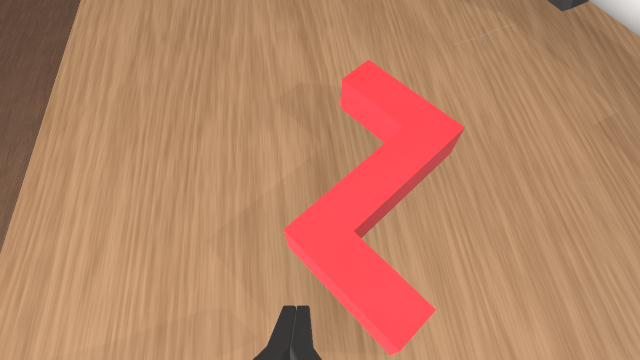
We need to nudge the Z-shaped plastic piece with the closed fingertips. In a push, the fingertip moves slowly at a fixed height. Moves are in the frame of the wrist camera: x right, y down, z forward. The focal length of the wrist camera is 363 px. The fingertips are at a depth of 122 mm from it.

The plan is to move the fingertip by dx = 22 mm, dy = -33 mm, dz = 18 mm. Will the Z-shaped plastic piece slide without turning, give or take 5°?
Yes

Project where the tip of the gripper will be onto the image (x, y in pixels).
[357, 218]

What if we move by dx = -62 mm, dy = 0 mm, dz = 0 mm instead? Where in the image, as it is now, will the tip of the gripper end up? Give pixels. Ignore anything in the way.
[112, 322]

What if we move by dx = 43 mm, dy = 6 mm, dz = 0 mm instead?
[423, 342]

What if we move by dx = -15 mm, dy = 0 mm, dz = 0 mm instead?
[252, 322]

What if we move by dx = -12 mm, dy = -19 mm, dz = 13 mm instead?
[267, 258]
